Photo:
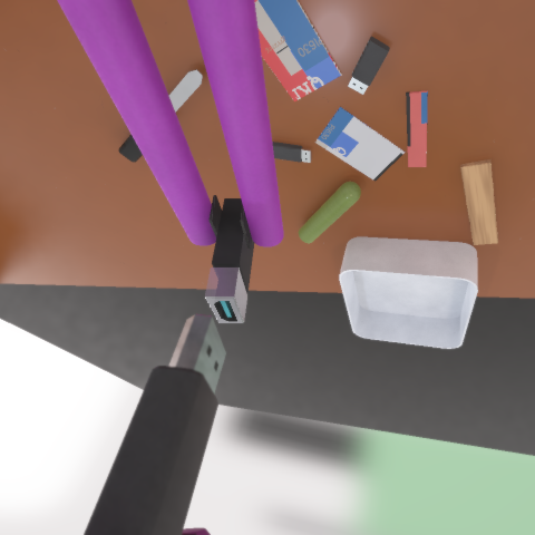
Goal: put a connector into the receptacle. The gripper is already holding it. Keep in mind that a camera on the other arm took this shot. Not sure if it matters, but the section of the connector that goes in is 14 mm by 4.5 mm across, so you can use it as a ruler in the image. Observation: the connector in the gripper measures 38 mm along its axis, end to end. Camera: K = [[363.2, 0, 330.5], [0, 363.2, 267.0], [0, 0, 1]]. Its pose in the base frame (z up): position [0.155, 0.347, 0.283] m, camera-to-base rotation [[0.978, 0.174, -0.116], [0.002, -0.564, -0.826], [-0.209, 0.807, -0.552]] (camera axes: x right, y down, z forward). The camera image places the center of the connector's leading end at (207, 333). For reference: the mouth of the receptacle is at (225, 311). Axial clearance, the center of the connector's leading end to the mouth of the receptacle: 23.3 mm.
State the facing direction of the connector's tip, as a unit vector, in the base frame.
[-0.11, -0.05, -0.99]

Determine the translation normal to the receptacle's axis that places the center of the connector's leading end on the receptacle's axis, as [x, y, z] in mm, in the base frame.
[-9.9, -39.8, 0.9]

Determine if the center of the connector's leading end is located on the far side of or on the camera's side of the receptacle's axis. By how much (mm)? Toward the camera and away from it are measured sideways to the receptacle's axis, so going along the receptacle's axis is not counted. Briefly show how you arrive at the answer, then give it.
Tip at (207, 333), receptacle at (225, 311)
Gap along the axis ≈ 23.3 mm
Pushed straight in, it lands at (226, 227)
Its miss has a component of 80.8 px towards the camera
Scale that way ≈ 1.98 px/mm
Offset = 80.8 / 1.98 = 40.8 mm
So: camera's side, 40.8 mm

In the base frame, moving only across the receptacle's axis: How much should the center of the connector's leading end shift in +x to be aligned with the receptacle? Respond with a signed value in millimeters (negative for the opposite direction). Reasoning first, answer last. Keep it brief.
Move right ≈ 3.0 mm, along [0.93, -0.31, -0.22]
Move away from the camera ≈ 40.9 mm, along [-0.31, -0.95, 0.04]
x: 3.0 × 0.93 + 40.9 × -0.31 = -9.9 mm
So: -9.9

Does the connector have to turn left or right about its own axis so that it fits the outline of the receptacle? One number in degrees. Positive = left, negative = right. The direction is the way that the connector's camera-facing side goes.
1
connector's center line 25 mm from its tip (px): (148, 507)
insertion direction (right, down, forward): [-0.01, -0.84, 0.54]
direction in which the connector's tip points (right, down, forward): [0.10, -0.79, 0.60]
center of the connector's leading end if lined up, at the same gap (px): (212, 391)
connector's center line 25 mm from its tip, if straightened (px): (174, 508)
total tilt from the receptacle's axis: 8°
